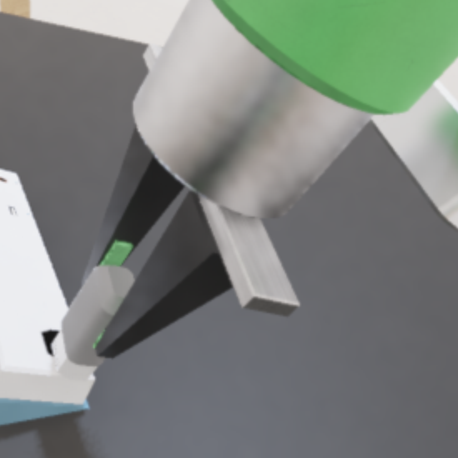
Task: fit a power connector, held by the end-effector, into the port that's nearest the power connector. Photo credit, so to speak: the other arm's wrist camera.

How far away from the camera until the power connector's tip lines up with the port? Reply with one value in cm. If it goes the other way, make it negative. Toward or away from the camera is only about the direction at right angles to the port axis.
1.22

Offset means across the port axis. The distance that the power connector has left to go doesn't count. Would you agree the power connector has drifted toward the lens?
Yes

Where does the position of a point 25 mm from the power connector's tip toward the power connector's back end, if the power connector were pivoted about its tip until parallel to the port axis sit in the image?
(87, 318)

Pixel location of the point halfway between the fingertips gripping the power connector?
(95, 321)

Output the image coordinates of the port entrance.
(58, 344)

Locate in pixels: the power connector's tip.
(68, 359)

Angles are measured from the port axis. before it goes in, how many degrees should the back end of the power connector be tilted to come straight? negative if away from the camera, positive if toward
-12°

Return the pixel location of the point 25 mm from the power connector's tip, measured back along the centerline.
(90, 327)

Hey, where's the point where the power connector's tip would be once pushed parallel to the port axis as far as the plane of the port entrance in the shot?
(66, 364)
